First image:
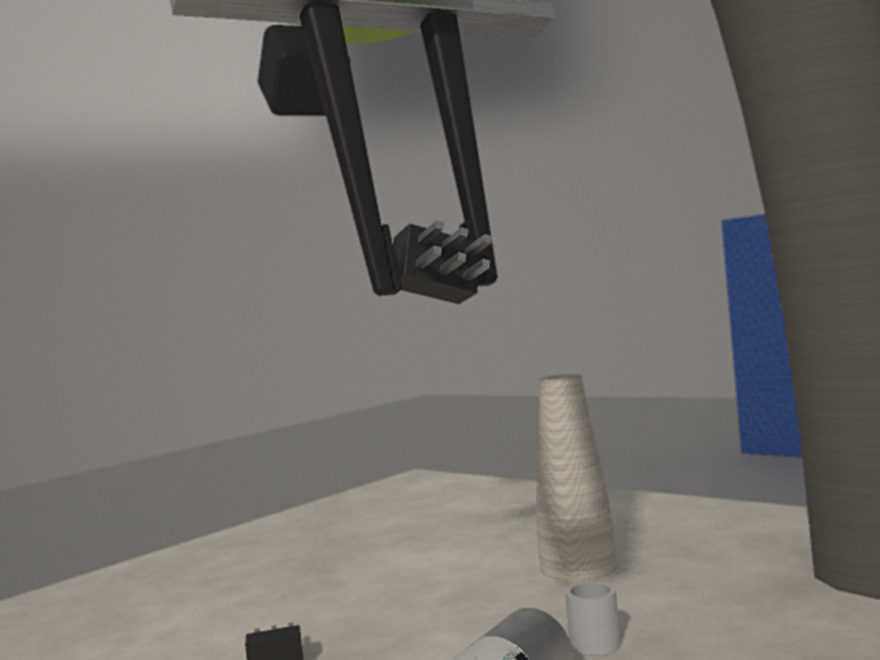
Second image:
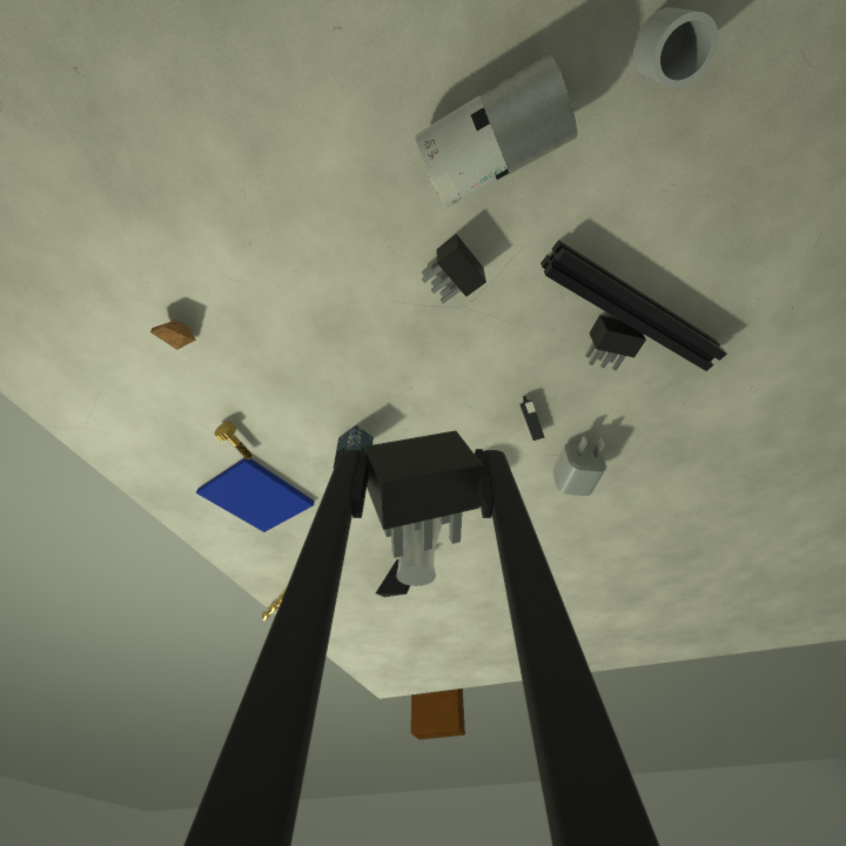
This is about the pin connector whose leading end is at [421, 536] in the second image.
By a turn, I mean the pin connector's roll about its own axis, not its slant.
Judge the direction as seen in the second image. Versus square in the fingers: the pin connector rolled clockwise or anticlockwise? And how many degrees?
Anticlockwise, 19 degrees
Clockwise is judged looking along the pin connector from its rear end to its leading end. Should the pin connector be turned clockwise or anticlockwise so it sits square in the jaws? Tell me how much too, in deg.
Clockwise, 19 degrees
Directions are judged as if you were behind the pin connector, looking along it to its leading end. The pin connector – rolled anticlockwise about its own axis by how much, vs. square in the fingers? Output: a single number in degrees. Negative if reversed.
19
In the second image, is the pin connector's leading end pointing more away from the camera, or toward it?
Away
